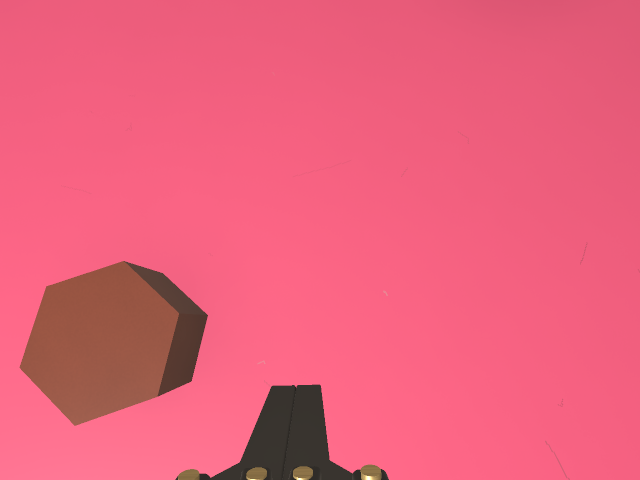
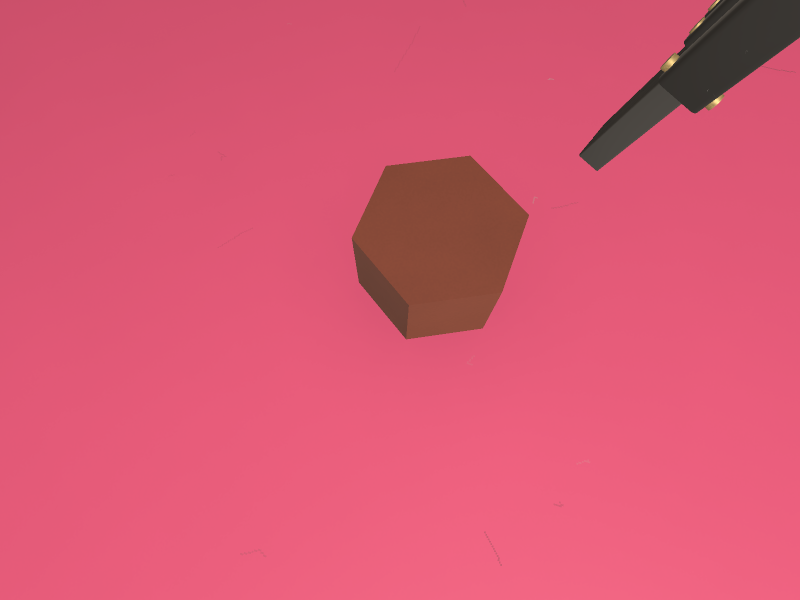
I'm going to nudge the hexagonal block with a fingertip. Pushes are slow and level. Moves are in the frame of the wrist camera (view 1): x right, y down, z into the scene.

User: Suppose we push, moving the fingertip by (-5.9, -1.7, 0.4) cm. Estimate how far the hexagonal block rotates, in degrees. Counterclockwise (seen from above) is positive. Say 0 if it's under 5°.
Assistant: 0

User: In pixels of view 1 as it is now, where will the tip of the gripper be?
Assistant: (140, 348)

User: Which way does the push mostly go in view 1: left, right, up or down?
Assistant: left

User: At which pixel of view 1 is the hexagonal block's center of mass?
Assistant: (125, 338)

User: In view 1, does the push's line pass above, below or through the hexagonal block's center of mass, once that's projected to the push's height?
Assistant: Through it

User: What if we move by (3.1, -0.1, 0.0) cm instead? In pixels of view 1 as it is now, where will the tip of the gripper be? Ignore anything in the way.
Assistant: (381, 394)

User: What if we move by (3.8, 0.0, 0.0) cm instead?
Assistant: (399, 397)

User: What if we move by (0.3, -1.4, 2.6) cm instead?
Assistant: (306, 342)

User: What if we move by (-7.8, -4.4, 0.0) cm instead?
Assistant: (86, 278)

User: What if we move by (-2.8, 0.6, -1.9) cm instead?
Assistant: (206, 439)

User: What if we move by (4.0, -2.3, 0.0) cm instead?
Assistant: (404, 334)

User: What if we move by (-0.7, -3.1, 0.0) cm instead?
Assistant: (276, 312)
